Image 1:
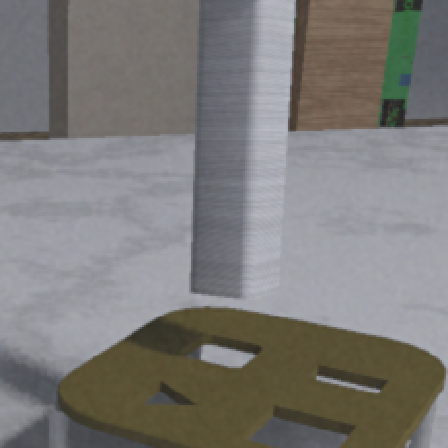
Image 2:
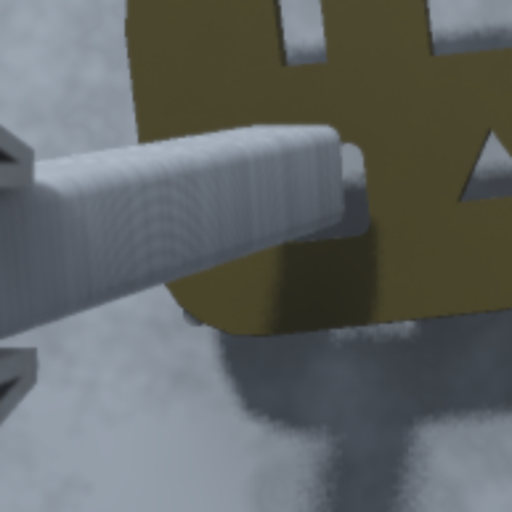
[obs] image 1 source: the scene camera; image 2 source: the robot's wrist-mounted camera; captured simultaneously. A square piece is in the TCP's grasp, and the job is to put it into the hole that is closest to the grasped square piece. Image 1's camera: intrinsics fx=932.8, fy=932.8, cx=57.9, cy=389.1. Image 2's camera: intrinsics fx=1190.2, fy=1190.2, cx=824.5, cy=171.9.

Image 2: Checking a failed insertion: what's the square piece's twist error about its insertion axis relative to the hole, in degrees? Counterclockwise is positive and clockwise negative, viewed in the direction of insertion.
-6°
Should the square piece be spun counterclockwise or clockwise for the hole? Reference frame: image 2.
Counterclockwise
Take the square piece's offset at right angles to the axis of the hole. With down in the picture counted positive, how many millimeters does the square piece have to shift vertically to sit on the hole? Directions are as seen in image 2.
3.6 mm
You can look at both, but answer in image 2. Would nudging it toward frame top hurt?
Yes
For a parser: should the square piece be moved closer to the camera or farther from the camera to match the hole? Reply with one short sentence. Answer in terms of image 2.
It should be moved farther from the camera.
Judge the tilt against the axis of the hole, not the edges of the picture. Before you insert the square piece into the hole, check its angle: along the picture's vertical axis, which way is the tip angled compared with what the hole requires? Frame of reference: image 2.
Up
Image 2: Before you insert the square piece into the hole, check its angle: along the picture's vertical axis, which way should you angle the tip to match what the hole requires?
Down
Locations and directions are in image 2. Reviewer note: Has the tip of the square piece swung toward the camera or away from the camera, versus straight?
The tip has swung 8° toward the camera.
